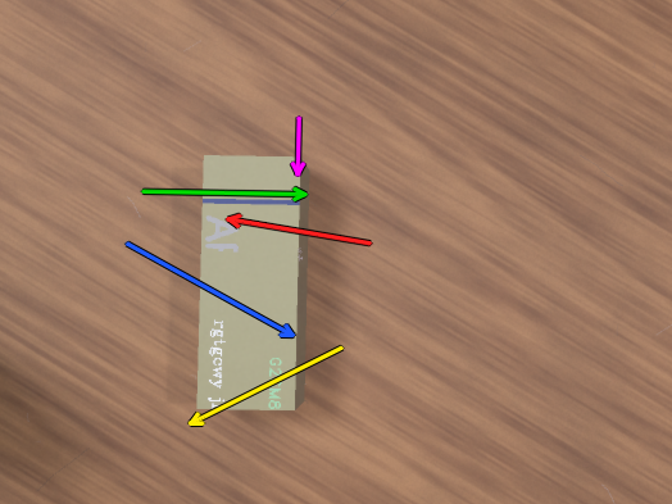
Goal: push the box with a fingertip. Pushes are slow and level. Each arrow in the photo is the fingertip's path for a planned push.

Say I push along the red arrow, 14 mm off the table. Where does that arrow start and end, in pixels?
From [369, 243] to [228, 219]

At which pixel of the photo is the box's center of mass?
[256, 283]

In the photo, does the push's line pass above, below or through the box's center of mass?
Above it

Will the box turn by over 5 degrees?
Yes.
